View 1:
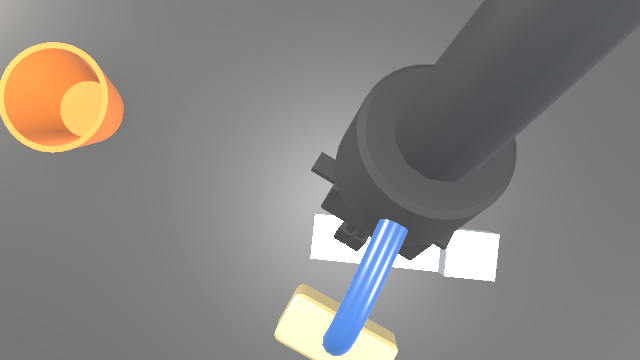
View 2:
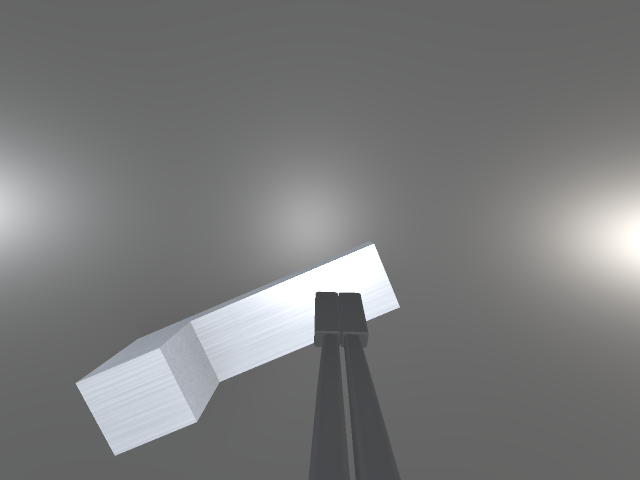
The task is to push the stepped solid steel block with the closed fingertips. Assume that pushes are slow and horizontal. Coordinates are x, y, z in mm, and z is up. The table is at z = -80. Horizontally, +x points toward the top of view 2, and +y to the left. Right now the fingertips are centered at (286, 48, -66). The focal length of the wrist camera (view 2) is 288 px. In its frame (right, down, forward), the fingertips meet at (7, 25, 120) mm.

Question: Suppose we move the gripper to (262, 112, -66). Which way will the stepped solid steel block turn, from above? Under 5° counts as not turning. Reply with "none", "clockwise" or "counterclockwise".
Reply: none

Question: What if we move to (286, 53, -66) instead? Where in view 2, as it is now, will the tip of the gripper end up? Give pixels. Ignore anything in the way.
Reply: (325, 299)

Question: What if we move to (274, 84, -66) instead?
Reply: (252, 328)
